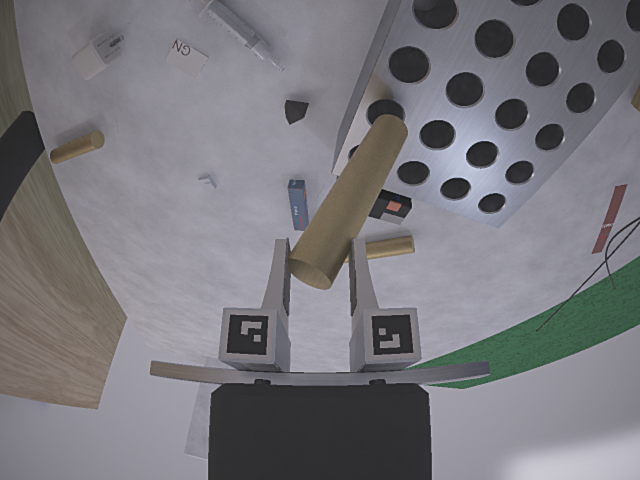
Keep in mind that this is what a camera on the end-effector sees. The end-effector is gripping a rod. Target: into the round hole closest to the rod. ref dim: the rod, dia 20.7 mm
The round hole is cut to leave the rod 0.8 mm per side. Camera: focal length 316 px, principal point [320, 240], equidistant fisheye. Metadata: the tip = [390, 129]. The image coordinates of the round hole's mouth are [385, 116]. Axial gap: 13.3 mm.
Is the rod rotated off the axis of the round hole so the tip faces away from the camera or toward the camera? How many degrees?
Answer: 0°

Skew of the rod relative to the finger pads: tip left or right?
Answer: right

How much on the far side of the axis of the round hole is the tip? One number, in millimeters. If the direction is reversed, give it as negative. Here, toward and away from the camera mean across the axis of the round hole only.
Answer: 1.3

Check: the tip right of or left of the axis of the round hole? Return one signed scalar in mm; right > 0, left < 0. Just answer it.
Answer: 2.6

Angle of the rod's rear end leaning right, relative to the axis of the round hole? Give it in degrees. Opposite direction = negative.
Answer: -19
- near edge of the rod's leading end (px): [389, 114]
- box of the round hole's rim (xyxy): [367, 100, 403, 131]
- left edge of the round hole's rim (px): [367, 116]
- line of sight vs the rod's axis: 38°
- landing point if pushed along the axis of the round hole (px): [389, 117]
